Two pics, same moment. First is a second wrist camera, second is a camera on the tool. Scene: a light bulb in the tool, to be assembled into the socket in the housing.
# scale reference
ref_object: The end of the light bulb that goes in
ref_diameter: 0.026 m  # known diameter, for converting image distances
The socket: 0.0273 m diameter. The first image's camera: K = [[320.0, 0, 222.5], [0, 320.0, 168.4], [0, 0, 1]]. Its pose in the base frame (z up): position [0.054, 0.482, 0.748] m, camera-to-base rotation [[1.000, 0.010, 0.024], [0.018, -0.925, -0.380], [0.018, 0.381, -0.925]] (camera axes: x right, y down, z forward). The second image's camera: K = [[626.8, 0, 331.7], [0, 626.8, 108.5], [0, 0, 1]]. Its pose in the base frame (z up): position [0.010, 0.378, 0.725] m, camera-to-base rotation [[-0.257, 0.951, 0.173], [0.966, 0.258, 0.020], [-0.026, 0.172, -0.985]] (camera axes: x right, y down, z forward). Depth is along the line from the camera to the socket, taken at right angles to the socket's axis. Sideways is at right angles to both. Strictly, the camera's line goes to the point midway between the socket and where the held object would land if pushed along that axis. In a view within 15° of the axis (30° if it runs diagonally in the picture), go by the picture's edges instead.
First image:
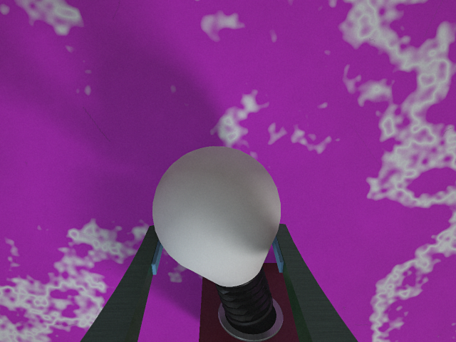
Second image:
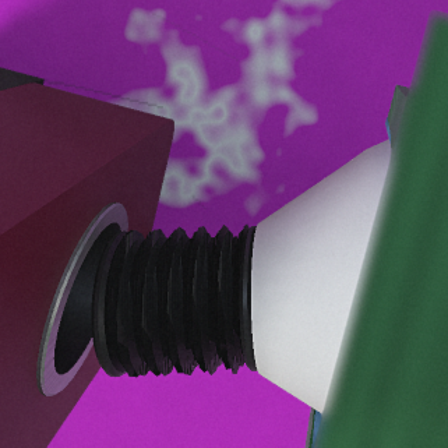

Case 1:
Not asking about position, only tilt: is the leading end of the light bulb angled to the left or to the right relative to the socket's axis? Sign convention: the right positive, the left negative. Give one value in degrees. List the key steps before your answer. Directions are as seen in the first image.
Leading end at x=249, y=307
50 mm back along its center line: x=222, y=226
If it were straight, that would be at x=254, y=224
The difference has a component of 32.1 px to the left
At about 2.15 px/mm, that's 32.1 / 2.15 = 14.9 mm
Its back end leans asin(14.9 / 50) = 17° that way, so its leading end points to the right
Final answer: 17
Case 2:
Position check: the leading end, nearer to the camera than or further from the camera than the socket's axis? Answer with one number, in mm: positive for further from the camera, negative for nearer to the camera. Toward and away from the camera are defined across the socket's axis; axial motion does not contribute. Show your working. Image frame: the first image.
The first image: leading end at x=249, y=307, socket at x=250, y=312
The second image: leading end at x=116, y=302, socket at x=91, y=295
Let g be the gap along the axis, d the offset away from the first image's camera, and s the offset to the right in the first image
s ≈ -0.7 mm
In the first image it looks 2.4 mm out along the axis: 0.69 g + 0.72 d = 2.4
In the second image it looks 4.5 mm out along the axis: 0.97 g + 0.23 d + 0.09 s = 4.5
Solving: g = 5.1 mm, d = -1.5 mm
Final answer: -1.5
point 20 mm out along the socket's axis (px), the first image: x=252, y=282
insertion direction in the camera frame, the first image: [-0.02, 0.92, 0.38]
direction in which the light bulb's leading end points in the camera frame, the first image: [0.28, 0.90, 0.34]
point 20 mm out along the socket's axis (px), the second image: x=197, y=323
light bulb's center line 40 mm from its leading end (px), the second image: x=338, y=292
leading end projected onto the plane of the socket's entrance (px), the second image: x=88, y=294
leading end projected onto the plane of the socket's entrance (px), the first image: x=249, y=314
